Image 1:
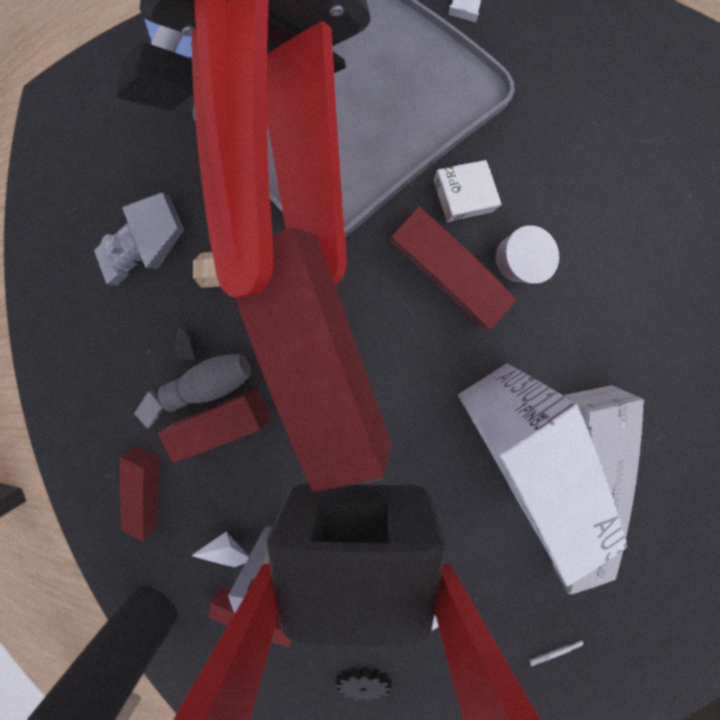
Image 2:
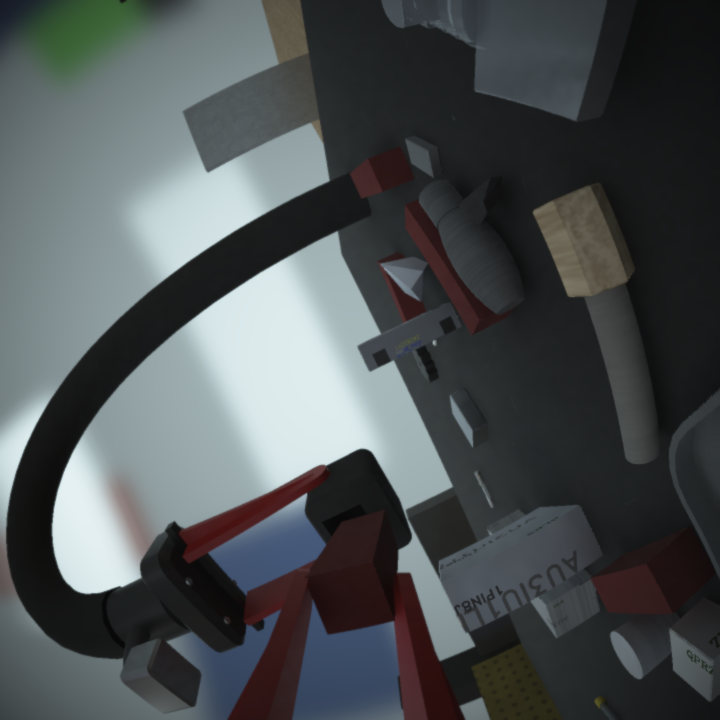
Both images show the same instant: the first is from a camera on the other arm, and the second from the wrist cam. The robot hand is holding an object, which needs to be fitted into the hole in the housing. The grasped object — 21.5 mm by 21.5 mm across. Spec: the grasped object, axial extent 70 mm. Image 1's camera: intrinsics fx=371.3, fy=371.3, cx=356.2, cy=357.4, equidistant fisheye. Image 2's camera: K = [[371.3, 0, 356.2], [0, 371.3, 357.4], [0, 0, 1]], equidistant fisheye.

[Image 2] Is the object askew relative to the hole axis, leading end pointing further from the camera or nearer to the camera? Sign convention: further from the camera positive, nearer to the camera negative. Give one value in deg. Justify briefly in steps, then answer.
Leading end at (370, 536)
50 mm back along its center line: (357, 576)
If it were straight, that would be at (381, 607)
The difference has a component of 29.0 px nearer to the camera
At about 1.97 px/mm, that's 29.0 / 1.97 = 14.7 mm
Its rear end leans asin(14.7 / 50) = 17° that way, so its leading end points further from the camera
Answer: 17
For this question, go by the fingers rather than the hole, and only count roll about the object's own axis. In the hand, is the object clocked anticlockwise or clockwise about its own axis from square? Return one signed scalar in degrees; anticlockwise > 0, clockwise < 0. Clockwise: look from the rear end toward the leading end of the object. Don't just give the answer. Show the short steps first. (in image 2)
Across its leading end, its midline runs from (348, 541) to (391, 529)
Square in the fingers, that would run from (347, 534) to (392, 537)
So it's rolled about 20° anticlockwise
Answer: 20
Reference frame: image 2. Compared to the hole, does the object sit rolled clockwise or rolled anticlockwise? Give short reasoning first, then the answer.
Across its leading end, its midline runs from (348, 541) to (391, 529)
Matched to the hole, that would run from (350, 545) to (390, 526)
So it's rolled about 9° clockwise
Answer: clockwise
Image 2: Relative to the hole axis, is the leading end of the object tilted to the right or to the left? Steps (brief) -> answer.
Leading end at (370, 536)
50 mm back along its center line: (357, 576)
If it were straight, that would be at (381, 607)
The difference has a component of 20.4 px to the left
At about 2.84 px/mm, that's 20.4 / 2.84 = 7.2 mm
Its rear end leans asin(7.2 / 50) = 8° that way, so its leading end points to the right
Answer: right
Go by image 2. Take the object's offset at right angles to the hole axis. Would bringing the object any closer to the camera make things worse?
Yes
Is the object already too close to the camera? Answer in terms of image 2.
Yes
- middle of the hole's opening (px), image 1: (352, 521)
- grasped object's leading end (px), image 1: (354, 467)
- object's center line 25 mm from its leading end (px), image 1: (325, 393)
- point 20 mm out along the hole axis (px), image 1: (351, 461)
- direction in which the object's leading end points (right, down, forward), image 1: [0.33, 0.93, 0.14]
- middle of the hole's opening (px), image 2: (351, 529)
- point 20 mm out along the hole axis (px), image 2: (353, 551)
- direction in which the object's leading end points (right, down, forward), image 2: [0.12, 0.18, 0.98]
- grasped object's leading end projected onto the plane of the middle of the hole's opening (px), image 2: (367, 521)
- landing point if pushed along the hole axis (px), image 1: (355, 505)
